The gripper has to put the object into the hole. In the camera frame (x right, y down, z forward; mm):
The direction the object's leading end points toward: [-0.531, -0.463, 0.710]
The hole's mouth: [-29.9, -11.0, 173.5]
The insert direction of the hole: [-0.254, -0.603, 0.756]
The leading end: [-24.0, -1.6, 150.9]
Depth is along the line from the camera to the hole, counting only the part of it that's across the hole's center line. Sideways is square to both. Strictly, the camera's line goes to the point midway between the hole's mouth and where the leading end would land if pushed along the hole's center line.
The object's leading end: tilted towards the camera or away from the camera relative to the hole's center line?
away

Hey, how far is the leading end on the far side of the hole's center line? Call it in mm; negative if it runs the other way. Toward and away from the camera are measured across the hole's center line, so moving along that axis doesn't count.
-6.7

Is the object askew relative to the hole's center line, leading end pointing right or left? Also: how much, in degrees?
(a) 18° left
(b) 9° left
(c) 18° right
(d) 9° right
a
